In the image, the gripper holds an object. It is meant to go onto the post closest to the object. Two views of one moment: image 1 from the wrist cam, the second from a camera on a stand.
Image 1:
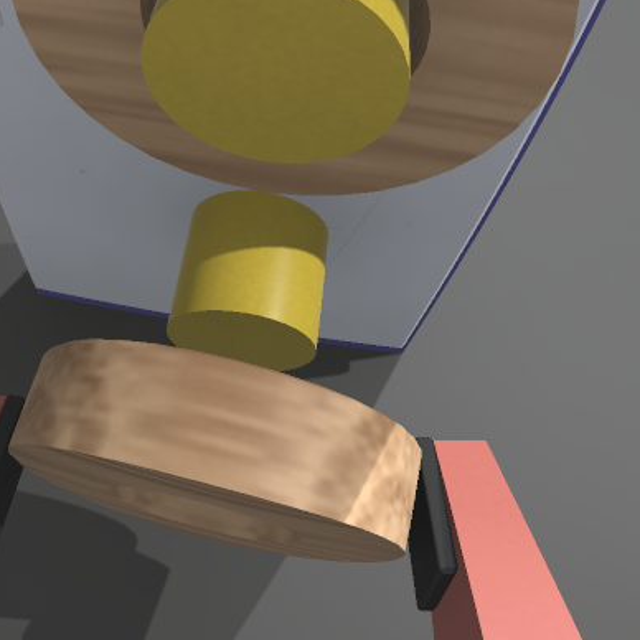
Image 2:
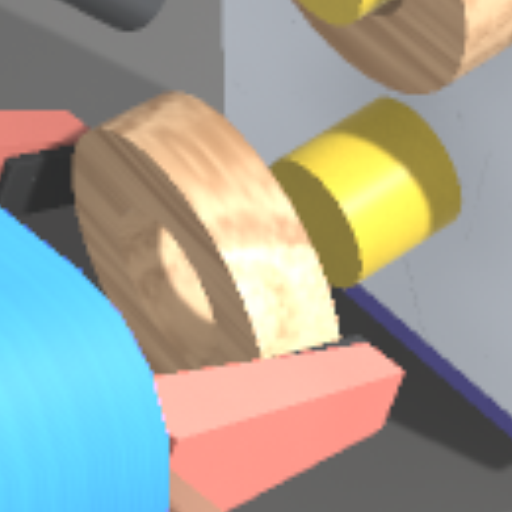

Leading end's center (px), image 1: [227, 424]
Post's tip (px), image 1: [240, 343]
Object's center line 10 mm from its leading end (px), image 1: [206, 500]
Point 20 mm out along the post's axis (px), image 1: [216, 486]
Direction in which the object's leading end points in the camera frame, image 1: [0.23, -0.76, 0.60]
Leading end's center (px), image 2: [241, 248]
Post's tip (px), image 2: [313, 224]
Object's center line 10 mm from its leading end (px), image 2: [180, 280]
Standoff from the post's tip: 13 mm
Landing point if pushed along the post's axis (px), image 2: [313, 203]
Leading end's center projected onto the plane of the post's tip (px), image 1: [243, 331]
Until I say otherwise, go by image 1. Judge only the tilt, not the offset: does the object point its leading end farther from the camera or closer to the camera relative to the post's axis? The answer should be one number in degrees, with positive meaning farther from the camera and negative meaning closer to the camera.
-1
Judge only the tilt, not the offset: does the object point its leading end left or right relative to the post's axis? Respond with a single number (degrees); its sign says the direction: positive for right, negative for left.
5
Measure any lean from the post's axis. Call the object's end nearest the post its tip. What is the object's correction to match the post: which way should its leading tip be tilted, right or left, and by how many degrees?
Left, 5 degrees
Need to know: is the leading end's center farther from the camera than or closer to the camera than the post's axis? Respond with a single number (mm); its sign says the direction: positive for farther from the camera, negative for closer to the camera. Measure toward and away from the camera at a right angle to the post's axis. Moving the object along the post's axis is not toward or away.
-4
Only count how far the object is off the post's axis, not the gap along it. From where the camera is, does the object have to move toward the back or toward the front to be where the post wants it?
back
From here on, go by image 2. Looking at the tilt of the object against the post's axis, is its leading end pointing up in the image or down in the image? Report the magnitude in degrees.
Down, 4°
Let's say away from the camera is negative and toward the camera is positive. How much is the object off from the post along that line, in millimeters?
+4 mm
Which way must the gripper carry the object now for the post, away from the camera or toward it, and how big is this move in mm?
Away from the camera, 4 mm.
